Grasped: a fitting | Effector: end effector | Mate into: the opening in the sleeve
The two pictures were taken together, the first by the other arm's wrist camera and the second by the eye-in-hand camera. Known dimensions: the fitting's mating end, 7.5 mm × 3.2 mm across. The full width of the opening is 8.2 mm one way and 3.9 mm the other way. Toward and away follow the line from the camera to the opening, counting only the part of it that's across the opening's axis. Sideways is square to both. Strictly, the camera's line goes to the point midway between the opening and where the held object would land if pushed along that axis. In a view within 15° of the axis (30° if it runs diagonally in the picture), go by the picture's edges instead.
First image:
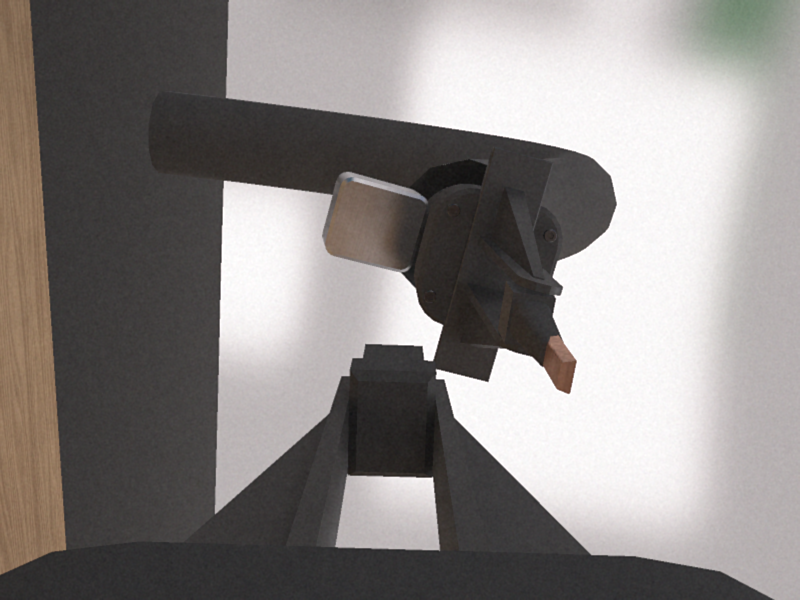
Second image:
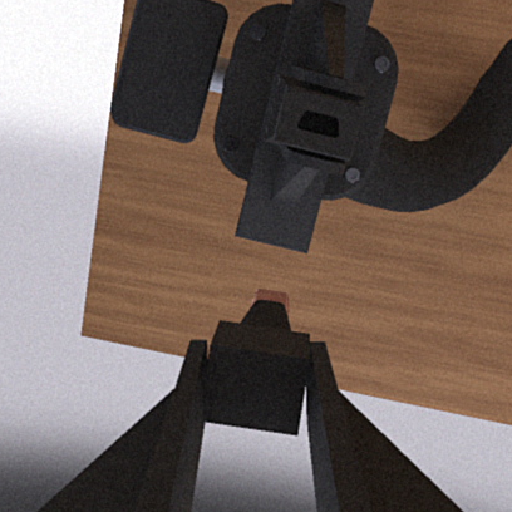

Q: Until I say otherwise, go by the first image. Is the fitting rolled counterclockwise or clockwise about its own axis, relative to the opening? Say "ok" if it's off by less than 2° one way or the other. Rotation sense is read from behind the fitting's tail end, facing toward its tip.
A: counterclockwise

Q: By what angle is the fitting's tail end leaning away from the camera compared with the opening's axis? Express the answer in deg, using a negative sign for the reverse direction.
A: -3.0

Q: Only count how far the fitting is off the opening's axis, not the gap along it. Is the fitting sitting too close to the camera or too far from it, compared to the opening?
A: Too far

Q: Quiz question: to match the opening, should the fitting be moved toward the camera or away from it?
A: Toward it

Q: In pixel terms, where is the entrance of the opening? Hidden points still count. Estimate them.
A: (392, 382)

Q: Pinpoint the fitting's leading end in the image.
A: (566, 376)

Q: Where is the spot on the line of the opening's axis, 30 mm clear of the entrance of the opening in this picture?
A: (394, 343)

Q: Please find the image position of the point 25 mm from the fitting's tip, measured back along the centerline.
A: (542, 339)

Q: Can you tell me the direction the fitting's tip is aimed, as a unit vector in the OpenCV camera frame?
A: [0.00, 0.25, -0.97]

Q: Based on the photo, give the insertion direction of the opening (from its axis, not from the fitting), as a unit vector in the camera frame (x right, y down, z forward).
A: [0.00, 0.19, -0.98]

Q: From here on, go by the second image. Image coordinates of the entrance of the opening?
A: (319, 123)

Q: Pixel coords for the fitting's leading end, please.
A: (271, 298)

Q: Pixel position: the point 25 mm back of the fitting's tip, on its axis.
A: (264, 333)

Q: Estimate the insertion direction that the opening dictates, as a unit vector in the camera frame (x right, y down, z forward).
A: [-0.04, -0.18, 0.98]

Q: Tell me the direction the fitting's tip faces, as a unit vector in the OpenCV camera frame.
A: [0.02, -0.17, 0.99]

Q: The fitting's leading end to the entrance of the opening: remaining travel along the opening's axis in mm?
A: 4 mm

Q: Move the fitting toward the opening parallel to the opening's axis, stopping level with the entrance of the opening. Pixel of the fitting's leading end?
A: (271, 292)

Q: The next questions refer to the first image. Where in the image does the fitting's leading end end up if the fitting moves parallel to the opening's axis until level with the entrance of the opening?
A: (571, 383)
